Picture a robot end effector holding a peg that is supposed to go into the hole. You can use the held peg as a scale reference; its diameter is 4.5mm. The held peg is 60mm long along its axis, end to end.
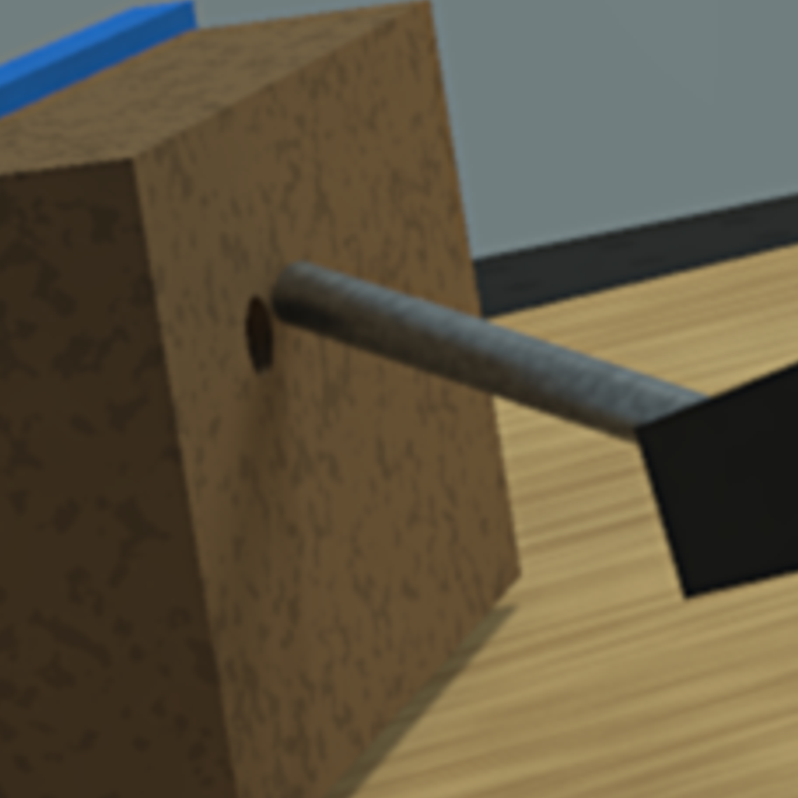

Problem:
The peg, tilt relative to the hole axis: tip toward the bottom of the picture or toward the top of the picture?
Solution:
Up
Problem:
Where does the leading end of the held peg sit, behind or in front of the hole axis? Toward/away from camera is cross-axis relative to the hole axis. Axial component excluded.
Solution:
Behind
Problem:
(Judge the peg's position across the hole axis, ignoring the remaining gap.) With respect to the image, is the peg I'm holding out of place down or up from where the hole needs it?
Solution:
up
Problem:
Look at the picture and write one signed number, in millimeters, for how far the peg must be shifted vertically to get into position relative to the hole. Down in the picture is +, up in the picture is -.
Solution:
+3 mm
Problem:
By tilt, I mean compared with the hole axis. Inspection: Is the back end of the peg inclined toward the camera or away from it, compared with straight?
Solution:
The back end is inclined 29° toward the camera.
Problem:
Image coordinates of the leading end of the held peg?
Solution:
(293, 292)
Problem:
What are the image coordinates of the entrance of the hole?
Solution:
(259, 337)
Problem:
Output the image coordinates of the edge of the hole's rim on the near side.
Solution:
(246, 338)
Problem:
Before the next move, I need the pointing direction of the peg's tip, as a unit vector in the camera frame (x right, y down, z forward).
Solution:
[-0.79, -0.17, 0.59]
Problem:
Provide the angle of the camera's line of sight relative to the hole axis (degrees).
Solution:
71°
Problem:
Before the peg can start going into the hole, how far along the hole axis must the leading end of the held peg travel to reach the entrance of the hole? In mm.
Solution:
1 mm
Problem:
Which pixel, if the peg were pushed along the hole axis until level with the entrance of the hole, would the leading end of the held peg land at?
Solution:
(275, 294)
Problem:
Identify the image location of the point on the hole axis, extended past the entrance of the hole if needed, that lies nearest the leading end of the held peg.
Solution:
(277, 334)
